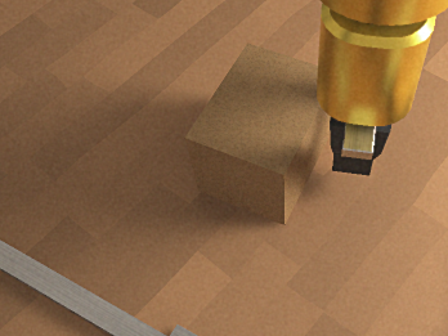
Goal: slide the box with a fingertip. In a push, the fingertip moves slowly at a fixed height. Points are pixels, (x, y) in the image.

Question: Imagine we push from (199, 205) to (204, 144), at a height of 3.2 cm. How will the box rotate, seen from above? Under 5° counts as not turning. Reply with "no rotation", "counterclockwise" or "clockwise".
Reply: clockwise
